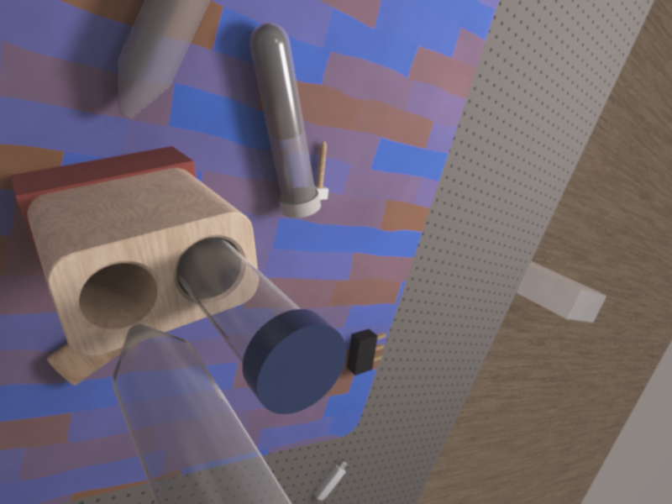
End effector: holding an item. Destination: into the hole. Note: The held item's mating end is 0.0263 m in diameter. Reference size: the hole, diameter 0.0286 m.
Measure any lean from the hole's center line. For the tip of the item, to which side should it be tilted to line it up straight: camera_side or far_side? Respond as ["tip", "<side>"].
["tip", "far_side"]
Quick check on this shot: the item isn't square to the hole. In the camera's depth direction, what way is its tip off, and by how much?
Toward the camera, 2.1°
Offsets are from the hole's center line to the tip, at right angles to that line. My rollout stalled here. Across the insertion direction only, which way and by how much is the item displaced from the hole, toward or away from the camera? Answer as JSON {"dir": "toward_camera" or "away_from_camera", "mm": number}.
{"dir": "away_from_camera", "mm": 1.2}
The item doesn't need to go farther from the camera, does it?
No, it doesn't.
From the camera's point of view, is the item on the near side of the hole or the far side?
The far side.
